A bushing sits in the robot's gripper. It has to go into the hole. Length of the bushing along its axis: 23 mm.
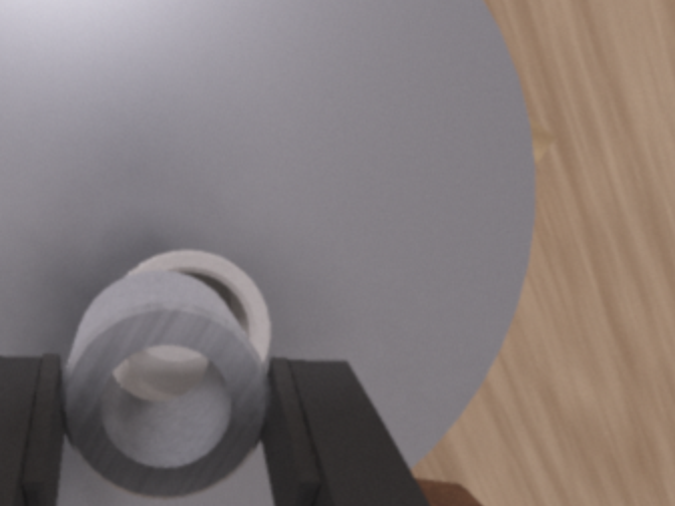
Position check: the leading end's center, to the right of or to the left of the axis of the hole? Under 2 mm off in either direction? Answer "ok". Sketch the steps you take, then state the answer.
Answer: Leading end at (158,353), hole at (186,337)
Gap along the axis ≈ 27.6 mm
Pushed straight in, it lands at (153,313)
Its miss has a component of 33.6 px to the left
Scale that way ≈ 5.33 px/mm
Offset = 33.6 / 5.33 = 6.3 mm
Final answer: Left
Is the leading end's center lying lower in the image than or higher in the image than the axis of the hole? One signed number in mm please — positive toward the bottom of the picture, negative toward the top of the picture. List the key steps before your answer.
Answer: Leading end at (158,353), hole at (186,337)
Gap along the axis ≈ 27.6 mm
Pushed straight in, it lands at (153,313)
Its miss has a component of 25.2 px toward the top of the picture
Scale that way ≈ 5.23 px/mm
Offset = 25.2 / 5.23 = 4.8 mm
Final answer: -4.8
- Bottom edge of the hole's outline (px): (186,398)
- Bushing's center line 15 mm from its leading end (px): (163,386)
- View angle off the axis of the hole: 15°
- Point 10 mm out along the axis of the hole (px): (191,352)
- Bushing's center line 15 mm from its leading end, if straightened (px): (163,386)
